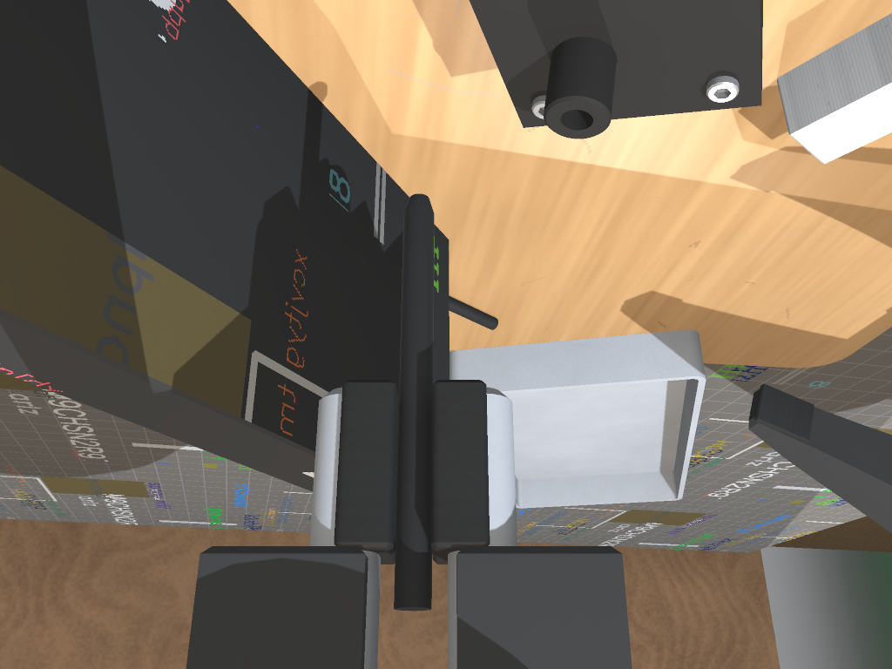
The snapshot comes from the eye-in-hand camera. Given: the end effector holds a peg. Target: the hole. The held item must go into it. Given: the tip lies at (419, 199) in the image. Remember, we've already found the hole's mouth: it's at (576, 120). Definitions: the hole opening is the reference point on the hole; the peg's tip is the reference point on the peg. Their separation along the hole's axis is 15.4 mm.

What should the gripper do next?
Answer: Swing the peg's back end 9 degrees to the left and 2 degrees further from the camera, pivoting on its tip. Shift the peg 21 mm to the right and 3 mm nearer to the camera. Then push it straight in.
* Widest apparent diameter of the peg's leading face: 20 px
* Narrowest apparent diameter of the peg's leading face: 11 px
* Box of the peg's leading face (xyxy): [409, 193, 429, 204]
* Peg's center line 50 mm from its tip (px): (413, 554)
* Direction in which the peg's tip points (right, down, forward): [0.00, -0.91, 0.41]
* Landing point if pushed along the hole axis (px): (436, 112)
